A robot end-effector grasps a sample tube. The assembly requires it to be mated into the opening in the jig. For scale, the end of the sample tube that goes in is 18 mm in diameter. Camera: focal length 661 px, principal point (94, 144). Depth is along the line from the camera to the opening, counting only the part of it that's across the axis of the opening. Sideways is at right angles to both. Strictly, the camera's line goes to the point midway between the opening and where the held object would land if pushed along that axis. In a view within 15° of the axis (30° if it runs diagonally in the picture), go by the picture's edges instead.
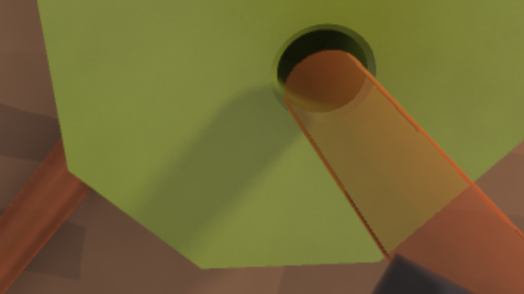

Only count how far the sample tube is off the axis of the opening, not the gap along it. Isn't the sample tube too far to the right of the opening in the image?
No

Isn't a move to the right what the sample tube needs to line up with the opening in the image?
Yes

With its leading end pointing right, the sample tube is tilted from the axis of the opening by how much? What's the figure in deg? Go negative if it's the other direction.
-6

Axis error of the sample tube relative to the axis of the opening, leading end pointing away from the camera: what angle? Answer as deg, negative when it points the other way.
-16

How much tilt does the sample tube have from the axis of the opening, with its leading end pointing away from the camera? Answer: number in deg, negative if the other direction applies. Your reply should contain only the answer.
-16

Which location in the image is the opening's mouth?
(322, 73)

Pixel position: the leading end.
(321, 85)

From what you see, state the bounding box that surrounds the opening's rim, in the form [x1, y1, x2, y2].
[277, 31, 368, 114]

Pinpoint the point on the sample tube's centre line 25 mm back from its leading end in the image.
(369, 146)

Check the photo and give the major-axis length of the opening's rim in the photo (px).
93

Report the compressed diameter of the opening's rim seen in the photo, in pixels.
82

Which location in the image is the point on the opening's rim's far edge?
(341, 110)

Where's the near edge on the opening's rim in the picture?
(303, 36)

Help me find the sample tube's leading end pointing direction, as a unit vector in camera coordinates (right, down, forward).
[-0.08, -0.54, 0.84]

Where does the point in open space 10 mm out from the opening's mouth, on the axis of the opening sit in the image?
(329, 86)

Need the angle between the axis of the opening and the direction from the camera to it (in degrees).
19

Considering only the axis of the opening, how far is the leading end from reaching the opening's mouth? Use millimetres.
7.7 mm

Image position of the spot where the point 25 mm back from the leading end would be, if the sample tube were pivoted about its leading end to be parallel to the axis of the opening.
(341, 124)

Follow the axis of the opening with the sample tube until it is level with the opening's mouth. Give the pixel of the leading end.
(316, 75)
